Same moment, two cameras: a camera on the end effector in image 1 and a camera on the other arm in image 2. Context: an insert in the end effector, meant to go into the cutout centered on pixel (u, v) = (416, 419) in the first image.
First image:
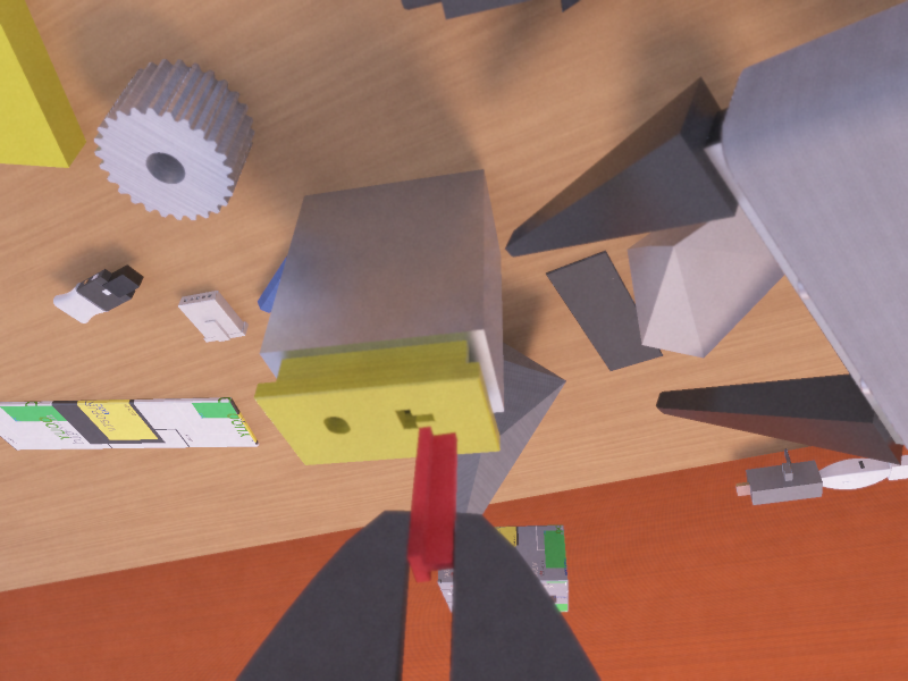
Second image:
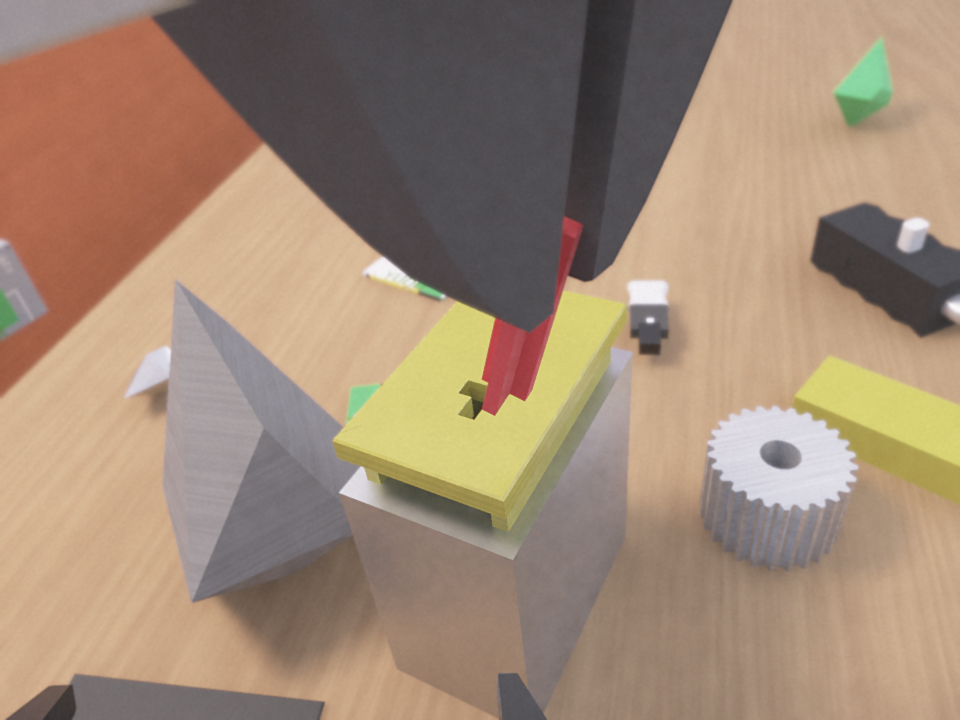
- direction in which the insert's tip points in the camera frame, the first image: [0.02, -0.55, 0.84]
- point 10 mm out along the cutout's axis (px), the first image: (413, 455)
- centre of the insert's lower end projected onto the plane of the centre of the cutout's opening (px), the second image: (505, 449)
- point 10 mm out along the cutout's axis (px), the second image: (471, 357)
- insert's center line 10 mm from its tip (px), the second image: (509, 356)
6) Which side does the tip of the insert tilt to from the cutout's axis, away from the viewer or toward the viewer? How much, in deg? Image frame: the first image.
away, 17.4 deg
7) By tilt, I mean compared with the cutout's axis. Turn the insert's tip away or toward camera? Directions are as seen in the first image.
toward
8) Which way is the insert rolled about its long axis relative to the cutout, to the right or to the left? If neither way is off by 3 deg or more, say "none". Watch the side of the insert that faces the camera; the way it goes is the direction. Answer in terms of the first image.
none
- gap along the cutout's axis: 12 mm
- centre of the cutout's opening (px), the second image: (477, 401)
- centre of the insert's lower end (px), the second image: (499, 396)
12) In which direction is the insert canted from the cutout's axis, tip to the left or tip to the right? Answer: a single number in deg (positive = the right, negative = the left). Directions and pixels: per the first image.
0.5
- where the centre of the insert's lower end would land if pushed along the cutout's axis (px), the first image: (442, 393)
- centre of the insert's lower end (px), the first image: (439, 437)
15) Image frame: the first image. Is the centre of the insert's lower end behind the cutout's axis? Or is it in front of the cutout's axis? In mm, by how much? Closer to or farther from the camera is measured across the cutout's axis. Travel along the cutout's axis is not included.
in front, 12 mm
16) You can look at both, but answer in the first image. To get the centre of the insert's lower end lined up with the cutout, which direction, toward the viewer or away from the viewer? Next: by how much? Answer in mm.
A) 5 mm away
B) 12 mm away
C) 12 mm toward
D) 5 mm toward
B
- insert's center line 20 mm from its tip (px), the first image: (435, 506)
